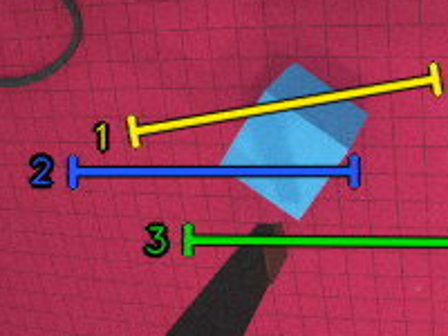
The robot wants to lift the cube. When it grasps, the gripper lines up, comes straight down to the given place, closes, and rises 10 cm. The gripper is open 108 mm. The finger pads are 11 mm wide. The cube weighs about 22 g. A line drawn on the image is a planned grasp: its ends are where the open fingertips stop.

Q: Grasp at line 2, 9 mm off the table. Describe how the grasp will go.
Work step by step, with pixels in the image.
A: Open fingertips: [72, 171] and [354, 171]
Way in: clear.
The fingers overlap it by 20 mm from their tips.
They only catch its edge, so the first finger pushes it aside.
Answer: A finger catches its edge, and pushes it aside.
